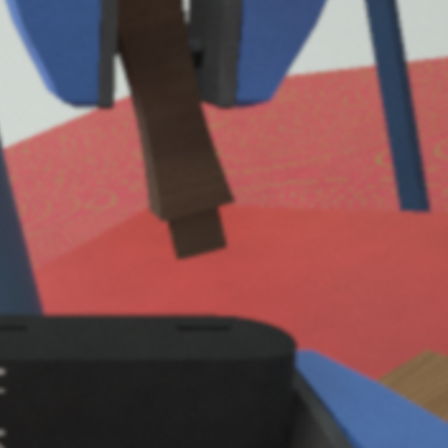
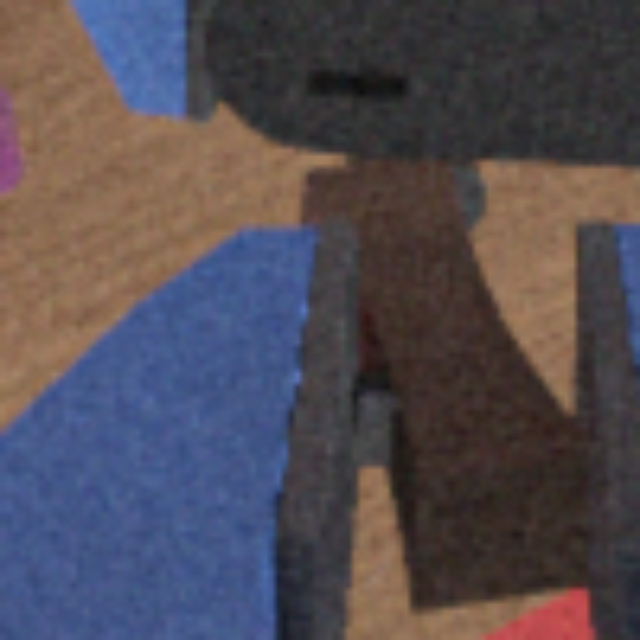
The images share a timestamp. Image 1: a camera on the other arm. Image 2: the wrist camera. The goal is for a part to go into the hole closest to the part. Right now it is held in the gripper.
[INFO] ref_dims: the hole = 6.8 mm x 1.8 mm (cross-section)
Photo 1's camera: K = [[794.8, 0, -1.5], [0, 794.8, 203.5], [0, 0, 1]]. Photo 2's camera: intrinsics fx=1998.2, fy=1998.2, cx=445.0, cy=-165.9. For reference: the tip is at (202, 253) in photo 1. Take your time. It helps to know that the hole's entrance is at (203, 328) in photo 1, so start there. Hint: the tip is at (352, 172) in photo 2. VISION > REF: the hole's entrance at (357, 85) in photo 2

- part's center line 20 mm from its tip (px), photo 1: (163, 91)
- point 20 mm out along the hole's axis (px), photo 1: (211, 164)
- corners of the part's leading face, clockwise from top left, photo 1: (175, 258), (225, 245), (228, 247), (178, 261)
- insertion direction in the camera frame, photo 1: [0.00, 0.98, 0.18]
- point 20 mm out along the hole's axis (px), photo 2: (339, 247)
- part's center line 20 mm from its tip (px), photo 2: (435, 366)
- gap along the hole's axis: 9.0 mm
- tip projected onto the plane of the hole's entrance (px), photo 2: (360, 104)
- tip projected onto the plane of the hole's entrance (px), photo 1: (198, 324)
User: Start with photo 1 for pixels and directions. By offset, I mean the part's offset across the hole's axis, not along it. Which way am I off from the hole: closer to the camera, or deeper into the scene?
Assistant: Deeper into the scene.
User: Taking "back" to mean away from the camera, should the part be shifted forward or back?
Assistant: forward
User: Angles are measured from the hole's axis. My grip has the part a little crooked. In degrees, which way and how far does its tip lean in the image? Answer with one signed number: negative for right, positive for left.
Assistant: -15°
